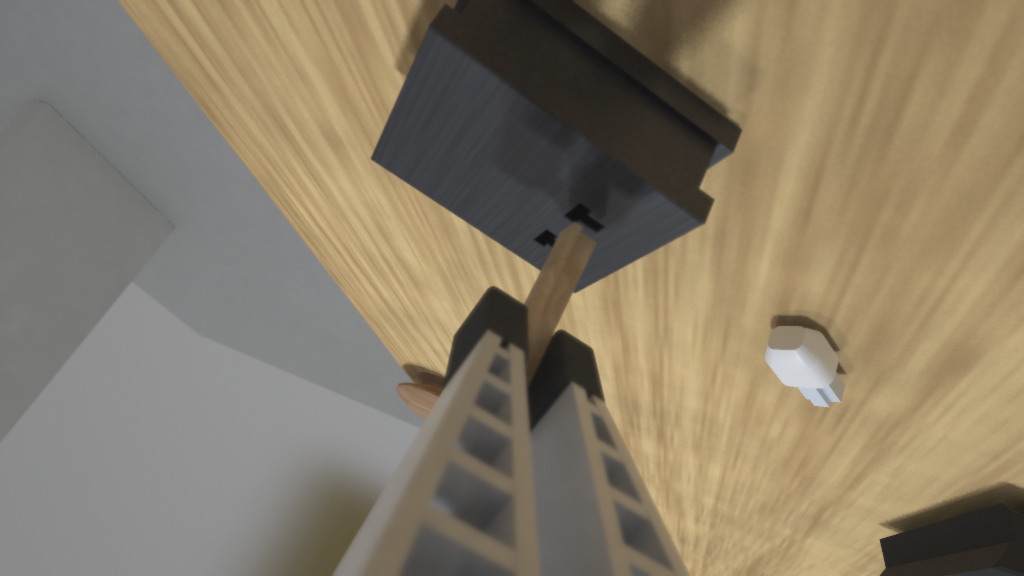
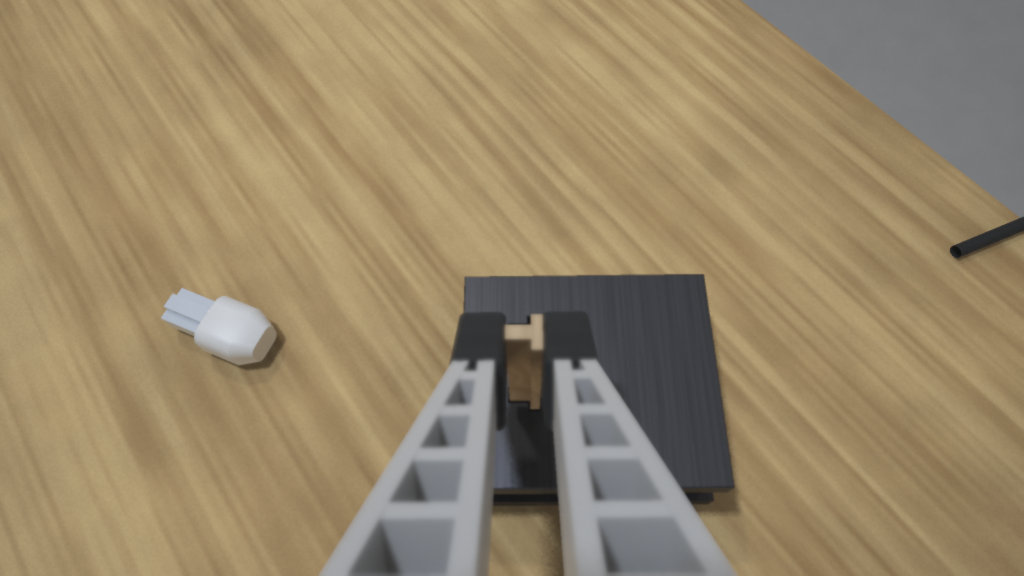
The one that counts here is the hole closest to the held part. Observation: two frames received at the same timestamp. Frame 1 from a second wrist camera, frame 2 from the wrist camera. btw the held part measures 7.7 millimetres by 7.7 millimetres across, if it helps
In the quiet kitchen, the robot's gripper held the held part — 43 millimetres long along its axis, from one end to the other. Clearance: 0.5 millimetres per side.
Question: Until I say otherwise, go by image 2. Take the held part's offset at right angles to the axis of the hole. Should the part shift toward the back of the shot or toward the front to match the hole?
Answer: Toward the back
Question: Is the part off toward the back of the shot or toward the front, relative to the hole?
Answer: Toward the front
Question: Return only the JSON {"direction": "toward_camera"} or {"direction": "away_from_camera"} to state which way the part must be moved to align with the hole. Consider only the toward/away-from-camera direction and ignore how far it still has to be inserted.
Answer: {"direction": "away_from_camera"}
